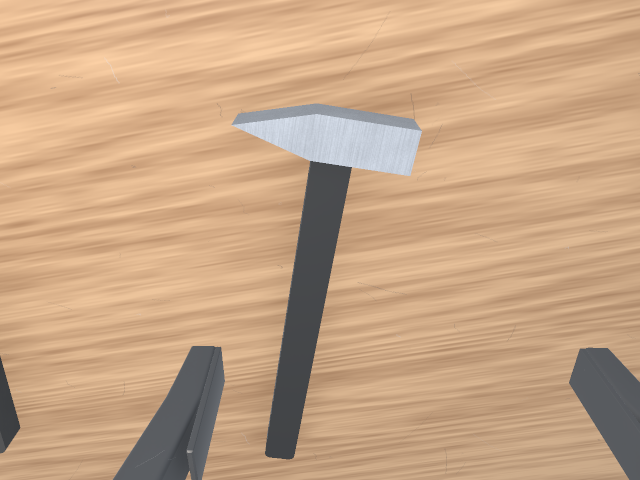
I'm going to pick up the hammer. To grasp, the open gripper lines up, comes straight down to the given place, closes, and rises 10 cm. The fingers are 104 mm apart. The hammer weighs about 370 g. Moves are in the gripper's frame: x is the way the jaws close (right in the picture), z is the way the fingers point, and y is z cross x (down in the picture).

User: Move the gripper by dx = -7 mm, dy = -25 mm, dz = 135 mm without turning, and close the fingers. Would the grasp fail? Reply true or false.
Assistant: false

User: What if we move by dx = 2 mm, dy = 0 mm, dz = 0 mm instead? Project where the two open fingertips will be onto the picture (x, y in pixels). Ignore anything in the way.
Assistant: (228, 363) and (579, 365)
